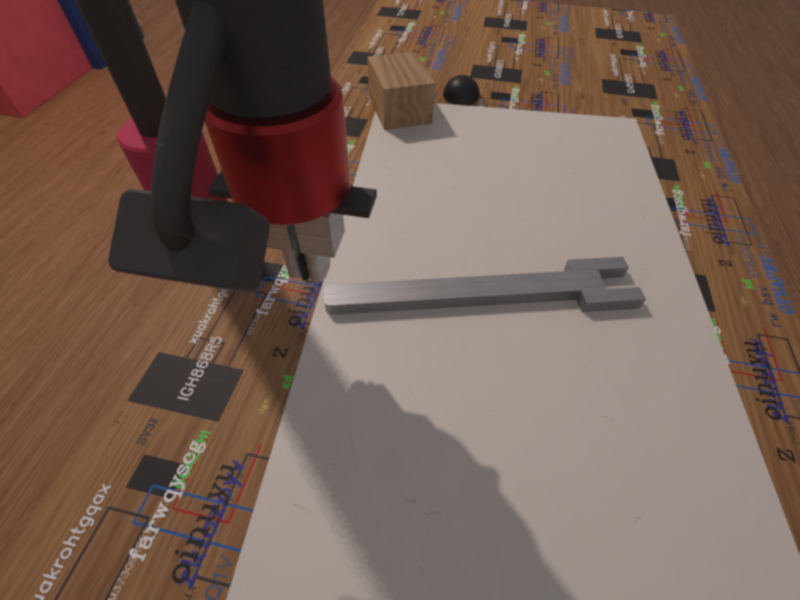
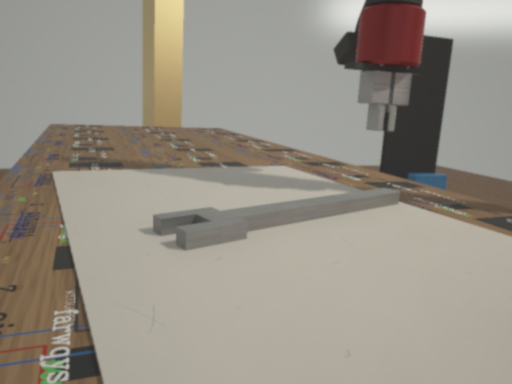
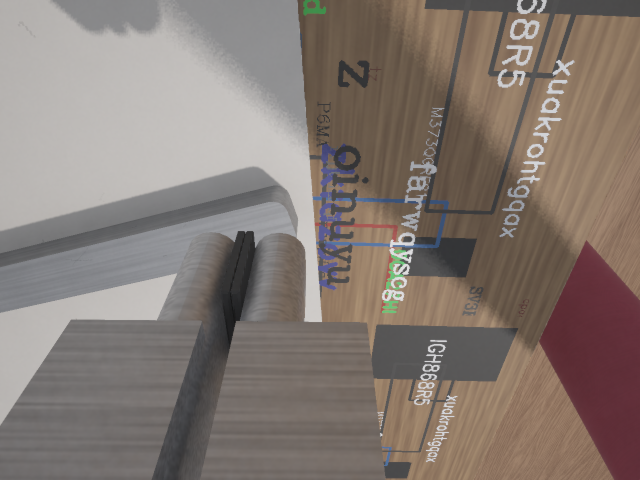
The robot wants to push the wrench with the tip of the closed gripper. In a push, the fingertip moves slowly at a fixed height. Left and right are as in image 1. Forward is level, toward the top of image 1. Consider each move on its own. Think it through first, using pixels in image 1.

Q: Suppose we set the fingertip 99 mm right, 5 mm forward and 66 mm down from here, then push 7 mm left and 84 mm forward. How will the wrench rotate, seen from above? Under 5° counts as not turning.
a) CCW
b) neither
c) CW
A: Center of mass: (495, 289)
Path: (443, 320) to (430, 247)
Looking along the push, its line passes 50 mm left of the center of mass.
Pushing on the left turns it clockwise.
Answer: c

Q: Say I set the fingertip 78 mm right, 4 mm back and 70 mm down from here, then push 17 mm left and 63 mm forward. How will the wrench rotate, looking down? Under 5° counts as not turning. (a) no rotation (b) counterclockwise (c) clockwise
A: Center of mass: (495, 289)
Path: (418, 331) to (397, 273)
Looking along the push, its line passes 77 mm left of the center of mass.
Pushing on the left turns it clockwise.
Answer: c

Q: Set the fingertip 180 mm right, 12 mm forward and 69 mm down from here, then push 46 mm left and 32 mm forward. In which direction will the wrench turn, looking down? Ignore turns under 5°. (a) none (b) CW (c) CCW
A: Center of mass: (495, 289)
Path: (540, 315) to (480, 285)
Looking along the push, its line passes 3 mm left of the center of mass.
That leaves almost no lever to turn it.
Answer: a
